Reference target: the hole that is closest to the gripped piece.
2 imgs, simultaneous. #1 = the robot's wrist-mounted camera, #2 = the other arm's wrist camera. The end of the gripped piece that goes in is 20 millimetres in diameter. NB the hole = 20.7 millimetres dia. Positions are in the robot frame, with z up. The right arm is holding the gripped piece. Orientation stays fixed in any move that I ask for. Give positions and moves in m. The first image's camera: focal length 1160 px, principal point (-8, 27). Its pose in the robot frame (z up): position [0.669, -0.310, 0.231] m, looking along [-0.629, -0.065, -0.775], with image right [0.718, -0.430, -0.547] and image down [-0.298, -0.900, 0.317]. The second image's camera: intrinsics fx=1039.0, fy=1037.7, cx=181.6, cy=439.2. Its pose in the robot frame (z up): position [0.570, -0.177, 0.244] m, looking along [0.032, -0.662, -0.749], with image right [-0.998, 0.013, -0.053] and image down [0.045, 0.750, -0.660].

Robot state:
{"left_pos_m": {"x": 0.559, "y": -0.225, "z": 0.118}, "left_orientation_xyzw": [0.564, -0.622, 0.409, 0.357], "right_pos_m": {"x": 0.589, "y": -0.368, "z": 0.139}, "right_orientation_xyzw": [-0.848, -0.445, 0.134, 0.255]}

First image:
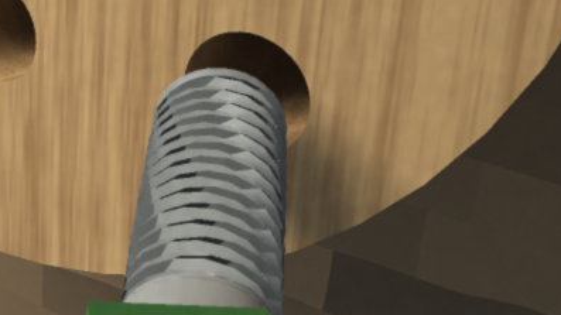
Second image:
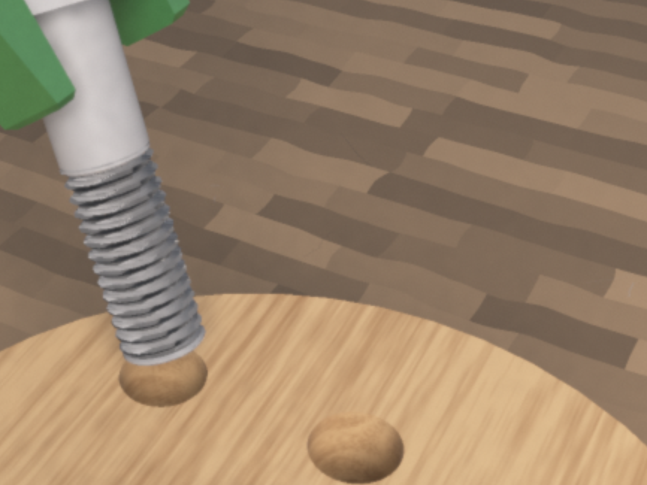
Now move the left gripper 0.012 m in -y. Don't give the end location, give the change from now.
{"x": 0.000, "y": -0.012, "z": 0.000}
